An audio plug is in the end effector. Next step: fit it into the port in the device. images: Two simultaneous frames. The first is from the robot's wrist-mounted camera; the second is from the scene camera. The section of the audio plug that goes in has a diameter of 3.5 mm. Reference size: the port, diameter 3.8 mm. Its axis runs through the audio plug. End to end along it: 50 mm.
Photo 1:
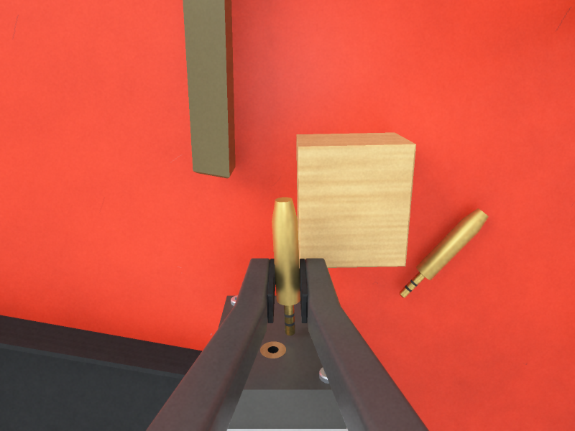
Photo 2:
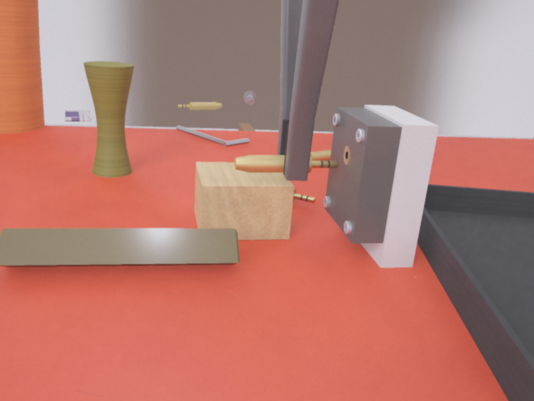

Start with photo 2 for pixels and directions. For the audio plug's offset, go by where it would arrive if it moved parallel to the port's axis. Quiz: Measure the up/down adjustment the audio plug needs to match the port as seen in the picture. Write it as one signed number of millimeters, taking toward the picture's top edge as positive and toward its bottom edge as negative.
+4.4 mm

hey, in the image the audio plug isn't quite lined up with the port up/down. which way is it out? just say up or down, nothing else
down

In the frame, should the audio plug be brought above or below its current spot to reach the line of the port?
Above

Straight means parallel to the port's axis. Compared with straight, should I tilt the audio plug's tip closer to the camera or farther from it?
Closer to the camera.

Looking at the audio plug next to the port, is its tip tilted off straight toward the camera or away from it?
Its tip is tilted off away from the camera.

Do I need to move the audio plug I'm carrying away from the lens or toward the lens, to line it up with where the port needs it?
I need to move it toward the lens.
